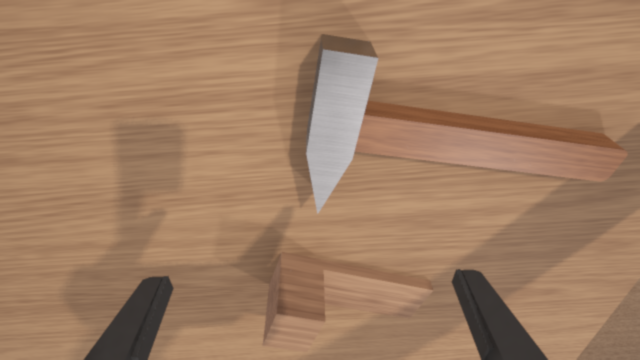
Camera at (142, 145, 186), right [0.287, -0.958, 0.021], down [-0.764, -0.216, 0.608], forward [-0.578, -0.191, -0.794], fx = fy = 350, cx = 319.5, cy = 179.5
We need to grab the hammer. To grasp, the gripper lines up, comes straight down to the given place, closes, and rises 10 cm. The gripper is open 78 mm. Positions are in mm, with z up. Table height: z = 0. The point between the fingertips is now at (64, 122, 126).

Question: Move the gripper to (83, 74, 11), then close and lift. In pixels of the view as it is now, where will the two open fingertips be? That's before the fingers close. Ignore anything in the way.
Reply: (335, 94) and (481, 92)

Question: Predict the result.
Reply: A finger hits the hammer on the way in.
